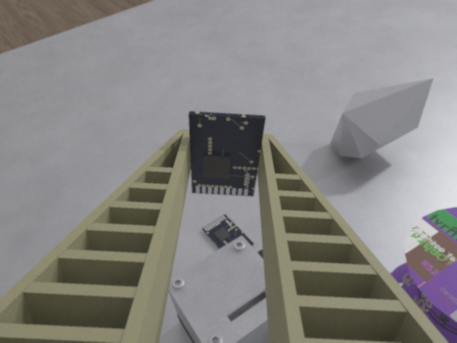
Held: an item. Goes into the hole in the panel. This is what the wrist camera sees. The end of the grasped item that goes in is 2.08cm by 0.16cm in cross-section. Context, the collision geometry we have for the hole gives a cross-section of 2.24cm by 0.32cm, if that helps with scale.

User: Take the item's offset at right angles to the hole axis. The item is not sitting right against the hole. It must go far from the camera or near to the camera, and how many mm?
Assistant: Far from the camera, by 1.5 mm.

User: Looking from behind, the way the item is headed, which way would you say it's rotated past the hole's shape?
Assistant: Clockwise.

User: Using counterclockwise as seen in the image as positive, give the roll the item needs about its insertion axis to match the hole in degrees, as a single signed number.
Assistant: 35.6

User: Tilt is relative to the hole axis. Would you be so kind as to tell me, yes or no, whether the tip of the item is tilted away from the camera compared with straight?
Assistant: Yes

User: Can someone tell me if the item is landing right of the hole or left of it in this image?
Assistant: It's landing left of it.

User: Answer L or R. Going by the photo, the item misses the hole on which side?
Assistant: L

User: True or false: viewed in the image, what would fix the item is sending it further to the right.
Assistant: True

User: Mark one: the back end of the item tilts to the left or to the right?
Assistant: right

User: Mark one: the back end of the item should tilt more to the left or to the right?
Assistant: left
